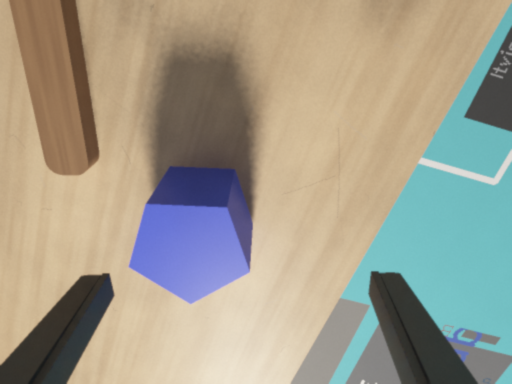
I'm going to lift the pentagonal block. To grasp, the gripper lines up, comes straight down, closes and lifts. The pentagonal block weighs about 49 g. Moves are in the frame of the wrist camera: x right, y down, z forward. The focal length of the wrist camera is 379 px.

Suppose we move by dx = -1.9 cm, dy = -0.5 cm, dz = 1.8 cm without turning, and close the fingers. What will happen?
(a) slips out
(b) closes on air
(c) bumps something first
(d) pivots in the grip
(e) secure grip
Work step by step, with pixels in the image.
Open fingertips: (80, 259) and (302, 257)
Their height above the table: 4.0 cm
Way in: clear.
Between the pads: nothing. They close 0.2 cm short of it.
Answer: b

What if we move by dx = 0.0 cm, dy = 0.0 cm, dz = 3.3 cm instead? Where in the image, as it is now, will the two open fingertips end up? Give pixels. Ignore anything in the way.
(142, 264) and (345, 262)

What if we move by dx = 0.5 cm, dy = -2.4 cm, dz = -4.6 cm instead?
(52, 223) and (463, 217)

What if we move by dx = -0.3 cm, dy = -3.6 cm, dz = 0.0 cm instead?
(104, 173) and (360, 169)
